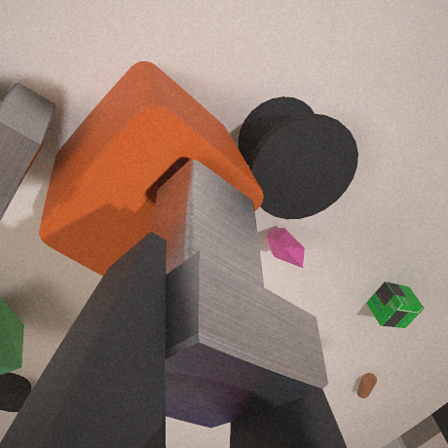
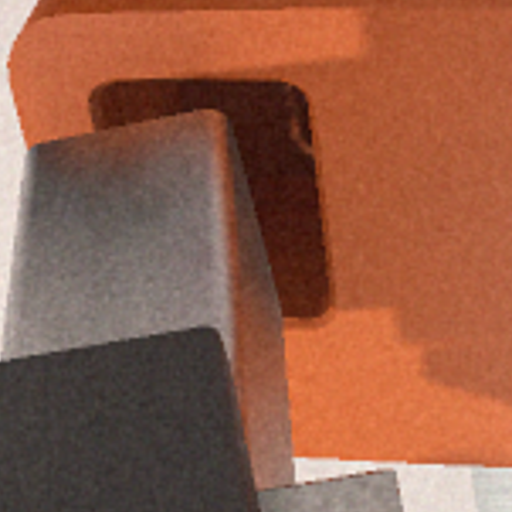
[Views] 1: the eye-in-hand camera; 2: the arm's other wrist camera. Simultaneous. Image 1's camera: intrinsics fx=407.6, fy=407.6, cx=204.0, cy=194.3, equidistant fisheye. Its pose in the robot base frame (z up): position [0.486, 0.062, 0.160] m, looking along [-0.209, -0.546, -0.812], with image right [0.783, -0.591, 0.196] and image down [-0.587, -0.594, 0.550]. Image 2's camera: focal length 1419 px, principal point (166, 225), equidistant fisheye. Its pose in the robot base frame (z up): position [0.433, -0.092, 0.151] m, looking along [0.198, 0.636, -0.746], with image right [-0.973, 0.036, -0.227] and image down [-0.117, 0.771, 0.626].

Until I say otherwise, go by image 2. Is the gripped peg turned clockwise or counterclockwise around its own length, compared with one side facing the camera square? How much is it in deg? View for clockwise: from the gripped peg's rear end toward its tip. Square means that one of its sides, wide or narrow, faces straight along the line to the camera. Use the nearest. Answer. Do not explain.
counterclockwise, 14.3 degrees
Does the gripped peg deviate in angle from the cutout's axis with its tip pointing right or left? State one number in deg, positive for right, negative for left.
-12.9
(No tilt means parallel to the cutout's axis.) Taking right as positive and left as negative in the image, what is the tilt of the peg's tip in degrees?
-12.9°
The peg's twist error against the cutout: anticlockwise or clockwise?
The twist error is anticlockwise.
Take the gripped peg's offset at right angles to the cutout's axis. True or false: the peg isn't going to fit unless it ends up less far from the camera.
True
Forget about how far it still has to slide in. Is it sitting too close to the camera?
No
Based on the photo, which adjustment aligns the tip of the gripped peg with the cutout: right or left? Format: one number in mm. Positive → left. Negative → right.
-4.2
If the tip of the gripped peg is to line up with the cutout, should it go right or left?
right
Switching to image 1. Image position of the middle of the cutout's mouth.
(193, 198)
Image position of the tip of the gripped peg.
(205, 198)
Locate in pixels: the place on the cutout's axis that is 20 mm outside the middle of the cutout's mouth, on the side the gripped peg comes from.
(205, 237)
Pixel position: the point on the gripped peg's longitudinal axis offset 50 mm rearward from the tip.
(206, 339)
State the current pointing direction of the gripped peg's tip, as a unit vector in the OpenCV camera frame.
[0.00, -0.65, 0.76]
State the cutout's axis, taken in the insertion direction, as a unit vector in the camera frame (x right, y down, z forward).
[-0.20, -0.55, 0.81]
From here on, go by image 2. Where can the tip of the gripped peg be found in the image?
(159, 242)
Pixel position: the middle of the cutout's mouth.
(217, 211)
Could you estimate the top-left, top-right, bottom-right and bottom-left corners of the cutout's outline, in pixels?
(92, 86), (303, 85), (331, 324), (144, 317)
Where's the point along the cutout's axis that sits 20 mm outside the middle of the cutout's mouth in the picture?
(169, 362)
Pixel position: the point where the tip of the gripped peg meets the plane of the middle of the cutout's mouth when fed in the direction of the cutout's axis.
(170, 209)
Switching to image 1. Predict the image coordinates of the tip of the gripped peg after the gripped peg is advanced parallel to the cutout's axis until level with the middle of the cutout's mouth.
(203, 189)
